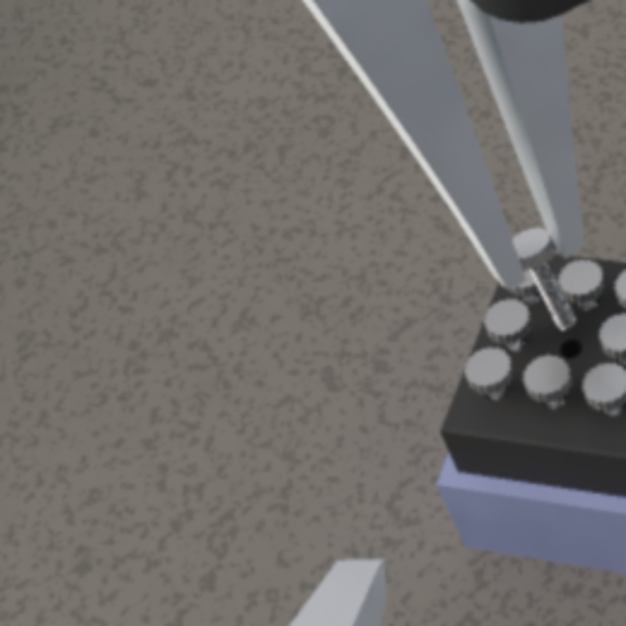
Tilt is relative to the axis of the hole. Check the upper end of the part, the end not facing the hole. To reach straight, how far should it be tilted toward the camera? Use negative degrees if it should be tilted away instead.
16°
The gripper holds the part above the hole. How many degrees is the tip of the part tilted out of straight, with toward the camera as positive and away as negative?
+16°
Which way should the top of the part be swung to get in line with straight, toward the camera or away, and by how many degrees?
Toward the camera, 16°
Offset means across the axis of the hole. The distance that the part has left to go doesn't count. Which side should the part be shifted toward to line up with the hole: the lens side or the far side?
the far side
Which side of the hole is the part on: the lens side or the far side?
the lens side
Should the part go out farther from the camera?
Yes
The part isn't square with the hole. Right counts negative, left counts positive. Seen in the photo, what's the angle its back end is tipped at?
8°
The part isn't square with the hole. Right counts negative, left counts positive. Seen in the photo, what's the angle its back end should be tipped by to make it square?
-8°
